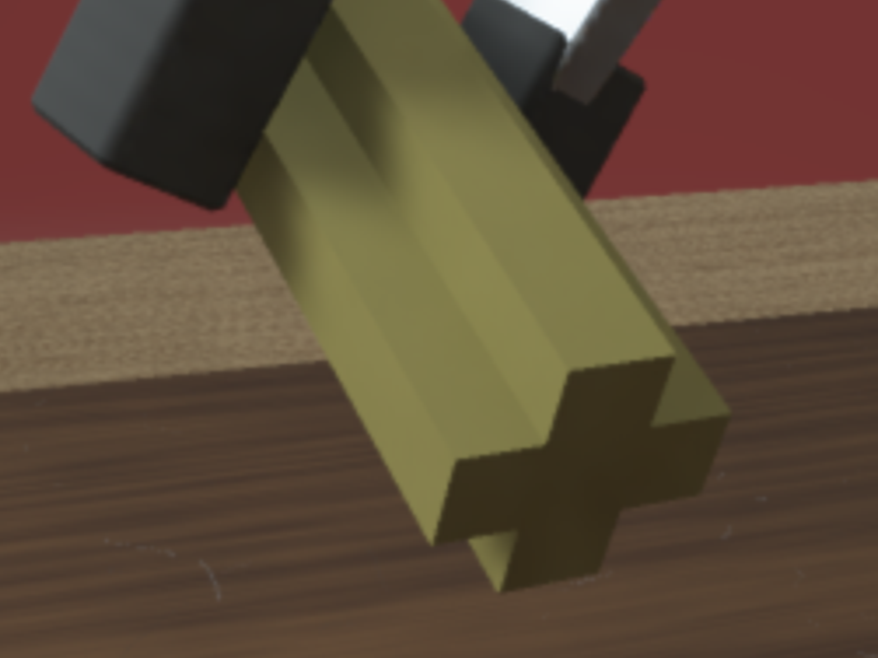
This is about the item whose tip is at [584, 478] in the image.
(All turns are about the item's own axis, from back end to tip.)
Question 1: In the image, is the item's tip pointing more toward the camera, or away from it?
toward

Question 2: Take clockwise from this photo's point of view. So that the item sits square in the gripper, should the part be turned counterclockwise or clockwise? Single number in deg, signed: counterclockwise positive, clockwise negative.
-30

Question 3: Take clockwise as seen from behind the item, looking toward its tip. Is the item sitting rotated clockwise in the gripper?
yes

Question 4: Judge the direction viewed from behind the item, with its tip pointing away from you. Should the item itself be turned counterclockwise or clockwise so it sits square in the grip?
counterclockwise

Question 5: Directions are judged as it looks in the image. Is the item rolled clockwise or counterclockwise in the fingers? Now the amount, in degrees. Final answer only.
30° counterclockwise
